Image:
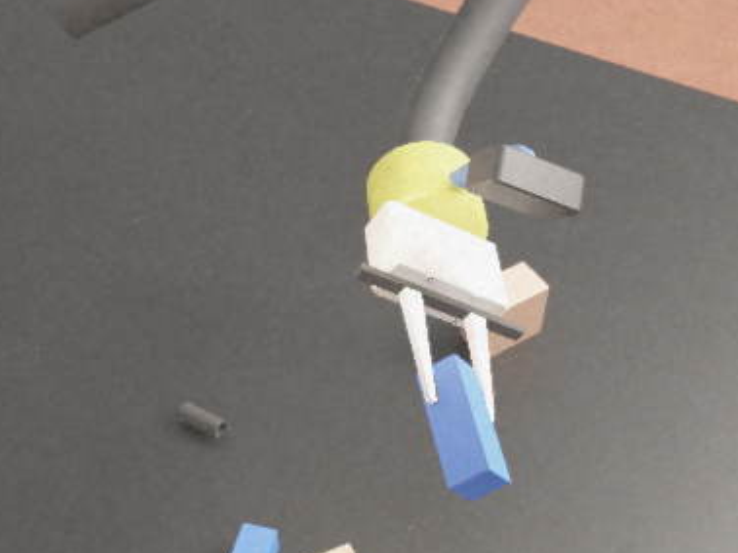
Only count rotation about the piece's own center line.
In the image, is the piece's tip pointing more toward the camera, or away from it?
toward

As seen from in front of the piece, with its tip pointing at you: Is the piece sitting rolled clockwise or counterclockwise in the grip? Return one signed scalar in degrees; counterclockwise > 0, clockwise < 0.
-24

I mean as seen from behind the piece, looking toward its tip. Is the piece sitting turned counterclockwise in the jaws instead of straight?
yes
